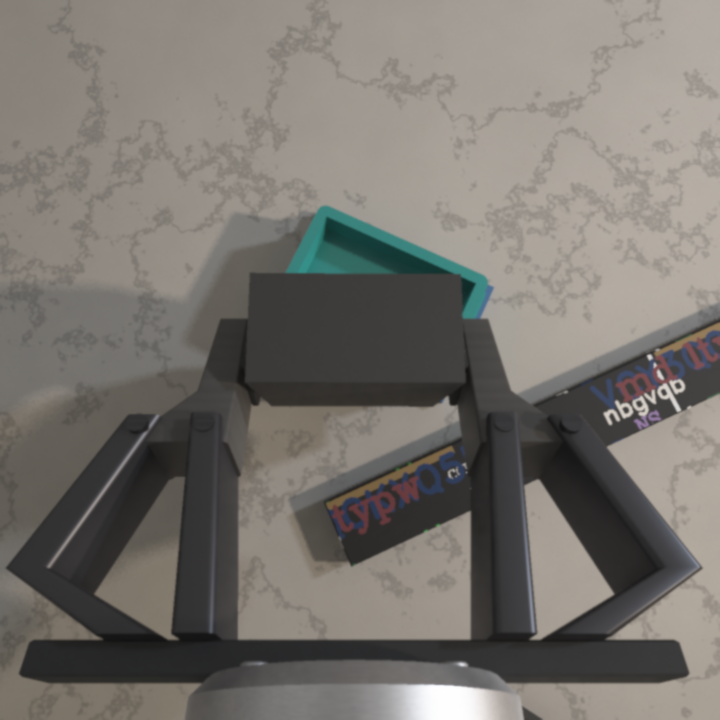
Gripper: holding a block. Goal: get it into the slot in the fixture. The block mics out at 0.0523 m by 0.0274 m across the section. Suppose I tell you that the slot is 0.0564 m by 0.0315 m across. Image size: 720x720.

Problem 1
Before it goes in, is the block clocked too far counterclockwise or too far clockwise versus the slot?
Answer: counterclockwise

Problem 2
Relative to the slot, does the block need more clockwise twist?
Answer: Yes.

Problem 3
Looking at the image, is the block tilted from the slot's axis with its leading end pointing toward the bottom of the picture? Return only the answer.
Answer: Yes

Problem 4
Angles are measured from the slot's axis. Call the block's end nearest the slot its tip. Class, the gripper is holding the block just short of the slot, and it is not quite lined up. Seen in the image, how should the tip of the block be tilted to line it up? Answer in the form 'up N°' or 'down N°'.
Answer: up 3°

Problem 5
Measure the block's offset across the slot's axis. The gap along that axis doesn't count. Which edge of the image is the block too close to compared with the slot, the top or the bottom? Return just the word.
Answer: bottom

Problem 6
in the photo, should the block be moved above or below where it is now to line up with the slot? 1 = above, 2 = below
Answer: 1

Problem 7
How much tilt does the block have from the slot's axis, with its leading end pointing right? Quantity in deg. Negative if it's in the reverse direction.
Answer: -1

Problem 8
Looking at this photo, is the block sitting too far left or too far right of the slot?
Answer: It's sitting too far left.

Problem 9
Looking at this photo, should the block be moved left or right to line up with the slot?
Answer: It should be moved right.

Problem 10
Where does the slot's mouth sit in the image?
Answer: (381, 289)

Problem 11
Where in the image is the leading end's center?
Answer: (352, 365)

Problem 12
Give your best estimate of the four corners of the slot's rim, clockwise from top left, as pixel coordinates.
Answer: (326, 216), (476, 283), (438, 366), (286, 295)

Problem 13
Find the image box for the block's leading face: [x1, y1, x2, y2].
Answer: [271, 324, 433, 406]

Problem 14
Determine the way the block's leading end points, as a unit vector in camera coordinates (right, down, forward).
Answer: [-0.02, 0.20, 0.98]

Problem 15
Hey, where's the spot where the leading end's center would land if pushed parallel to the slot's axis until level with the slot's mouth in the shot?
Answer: (352, 365)
